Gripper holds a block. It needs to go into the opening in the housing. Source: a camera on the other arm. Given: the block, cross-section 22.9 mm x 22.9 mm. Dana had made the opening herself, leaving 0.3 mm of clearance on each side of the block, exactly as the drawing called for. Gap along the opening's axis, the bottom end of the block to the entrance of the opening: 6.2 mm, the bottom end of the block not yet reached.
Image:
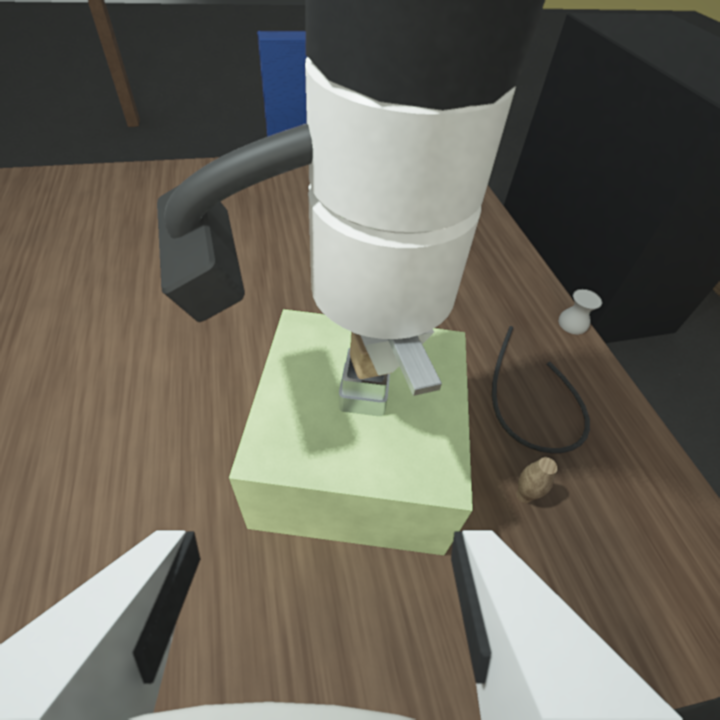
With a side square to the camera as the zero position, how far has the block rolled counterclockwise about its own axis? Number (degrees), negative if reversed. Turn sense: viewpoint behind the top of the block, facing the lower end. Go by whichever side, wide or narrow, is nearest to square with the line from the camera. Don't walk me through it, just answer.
23
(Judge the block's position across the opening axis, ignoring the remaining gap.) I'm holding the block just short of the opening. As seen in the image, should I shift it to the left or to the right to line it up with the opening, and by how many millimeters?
To the left, 2 mm
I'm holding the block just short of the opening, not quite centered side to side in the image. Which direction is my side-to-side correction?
Leftward.
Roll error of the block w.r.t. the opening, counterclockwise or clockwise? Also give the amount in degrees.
24 deg counterclockwise
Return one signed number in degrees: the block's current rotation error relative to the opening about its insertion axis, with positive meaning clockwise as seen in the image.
-24
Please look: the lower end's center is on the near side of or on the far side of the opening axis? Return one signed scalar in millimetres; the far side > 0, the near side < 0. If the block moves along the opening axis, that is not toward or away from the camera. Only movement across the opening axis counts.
-2
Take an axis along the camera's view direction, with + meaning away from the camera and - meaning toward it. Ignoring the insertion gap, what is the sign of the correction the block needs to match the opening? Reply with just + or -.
+
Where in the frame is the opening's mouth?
(366, 365)
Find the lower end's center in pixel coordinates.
(370, 363)
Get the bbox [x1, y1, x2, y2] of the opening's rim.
[346, 350, 386, 382]
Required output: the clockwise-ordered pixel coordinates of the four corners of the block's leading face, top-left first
(350, 353), (381, 347), (392, 372), (359, 379)
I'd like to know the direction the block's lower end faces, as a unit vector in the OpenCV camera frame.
[-0.07, 0.64, 0.77]
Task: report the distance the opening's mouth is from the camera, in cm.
29.9 cm
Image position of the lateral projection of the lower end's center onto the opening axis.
(367, 359)
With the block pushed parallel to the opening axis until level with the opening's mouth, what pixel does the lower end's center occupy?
(370, 369)
